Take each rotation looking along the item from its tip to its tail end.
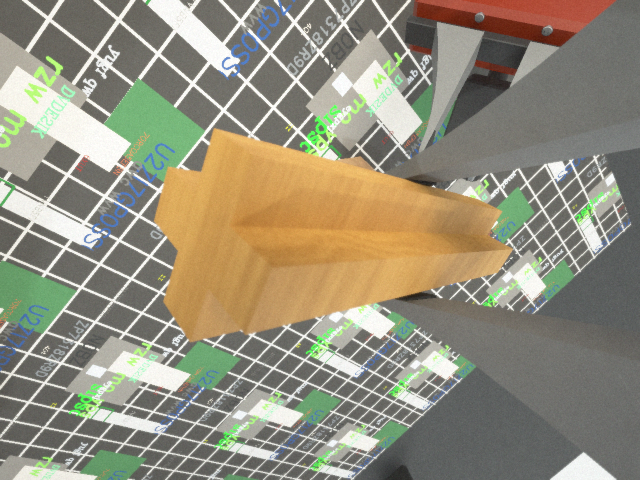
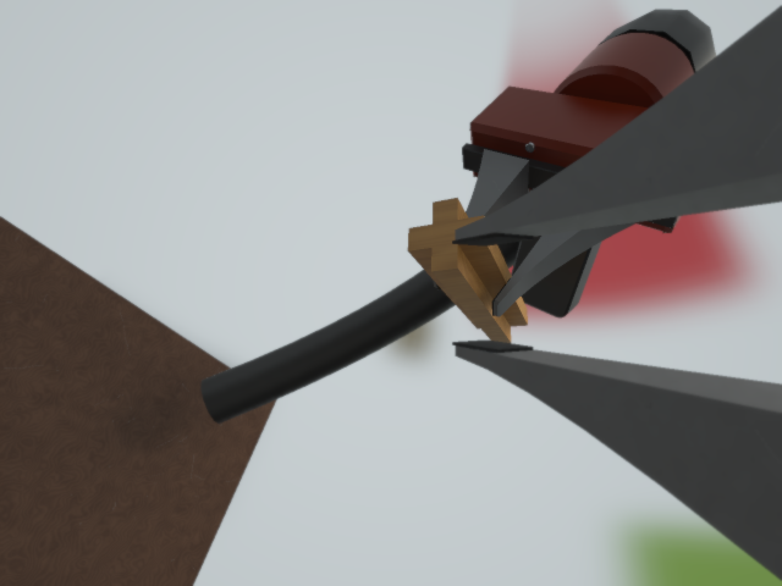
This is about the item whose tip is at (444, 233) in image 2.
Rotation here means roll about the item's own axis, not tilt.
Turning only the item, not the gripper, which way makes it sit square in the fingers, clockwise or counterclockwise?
clockwise

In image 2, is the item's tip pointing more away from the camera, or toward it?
toward

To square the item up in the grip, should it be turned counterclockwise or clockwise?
clockwise
